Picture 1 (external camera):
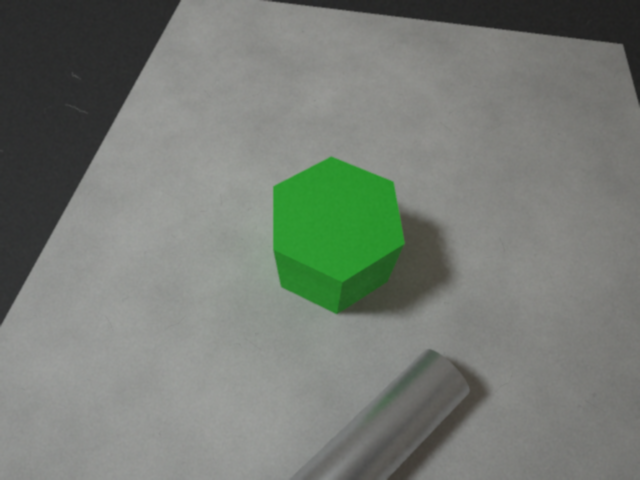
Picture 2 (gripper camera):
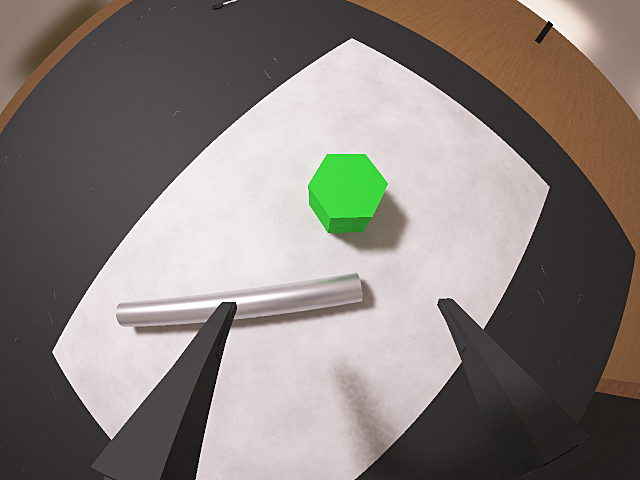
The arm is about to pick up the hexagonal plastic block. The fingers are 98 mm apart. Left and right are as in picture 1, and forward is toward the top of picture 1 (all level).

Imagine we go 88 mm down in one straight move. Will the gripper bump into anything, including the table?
Yes
